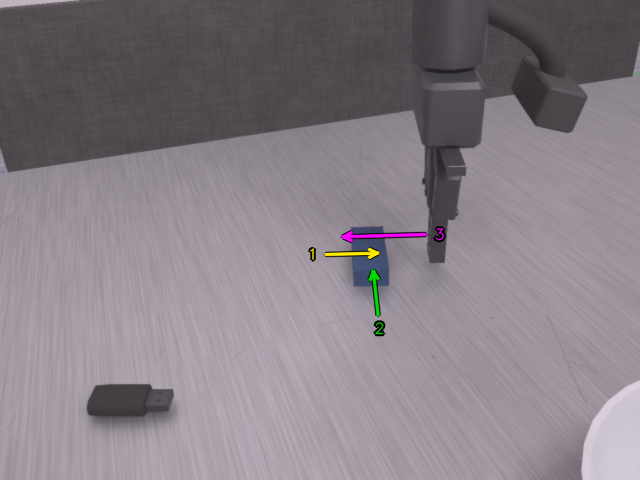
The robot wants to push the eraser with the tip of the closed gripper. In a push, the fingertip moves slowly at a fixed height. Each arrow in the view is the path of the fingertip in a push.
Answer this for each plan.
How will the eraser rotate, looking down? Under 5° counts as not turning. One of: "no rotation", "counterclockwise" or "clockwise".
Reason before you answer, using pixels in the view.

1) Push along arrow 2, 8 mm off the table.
Center of mass: (368, 254)
Path: (378, 314) to (373, 271)
Looking along the push, its line passes 2 mm right of the center of mass.
That leaves almost no lever to turn it.
Answer: no rotation
